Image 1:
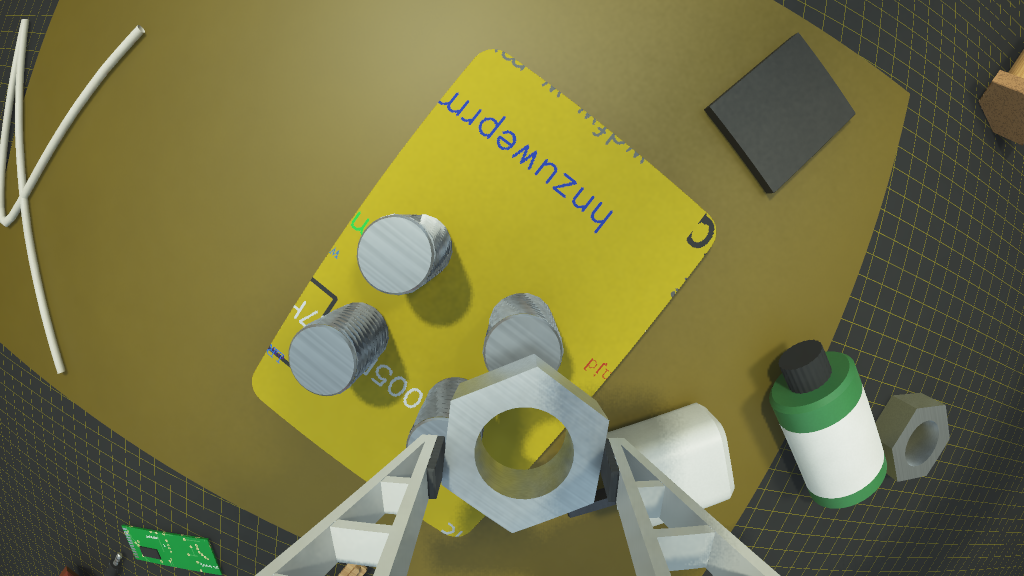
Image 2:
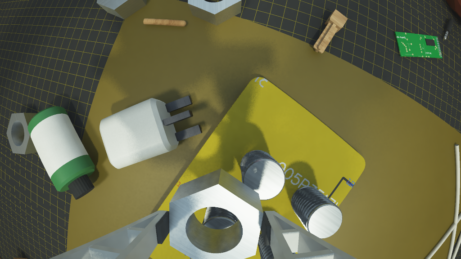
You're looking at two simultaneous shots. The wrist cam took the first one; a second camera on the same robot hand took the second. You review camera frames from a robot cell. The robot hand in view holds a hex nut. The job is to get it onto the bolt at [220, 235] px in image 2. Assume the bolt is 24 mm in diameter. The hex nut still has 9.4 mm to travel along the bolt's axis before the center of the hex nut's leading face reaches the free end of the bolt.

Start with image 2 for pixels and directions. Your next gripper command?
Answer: Tilt the hex nut's tail end 6.5° toward the camera, pivoting on its leading end. Move the hex nut 3.6 mm right and 19.7 mm away from the camera. Then guide it straight on.
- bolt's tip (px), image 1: (522, 353)
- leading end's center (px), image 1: (523, 430)
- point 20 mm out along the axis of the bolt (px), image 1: (523, 374)
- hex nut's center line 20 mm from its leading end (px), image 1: (524, 454)
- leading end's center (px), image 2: (217, 209)
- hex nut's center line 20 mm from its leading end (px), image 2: (214, 231)
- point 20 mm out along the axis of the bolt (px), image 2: (217, 254)
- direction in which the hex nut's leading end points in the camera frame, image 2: [0.01, -0.14, 0.99]
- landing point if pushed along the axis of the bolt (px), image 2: (218, 203)
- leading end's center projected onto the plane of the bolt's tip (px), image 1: (522, 417)
